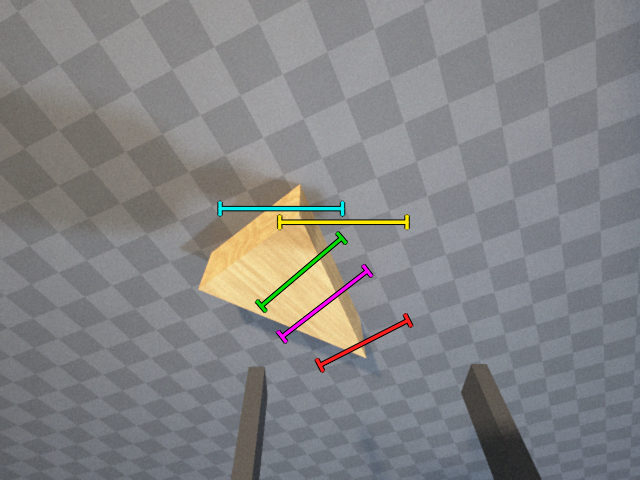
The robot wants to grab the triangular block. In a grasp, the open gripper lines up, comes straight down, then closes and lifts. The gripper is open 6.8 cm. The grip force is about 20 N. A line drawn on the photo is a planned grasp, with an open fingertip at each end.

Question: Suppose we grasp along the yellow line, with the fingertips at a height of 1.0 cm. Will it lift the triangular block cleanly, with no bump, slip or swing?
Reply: No.
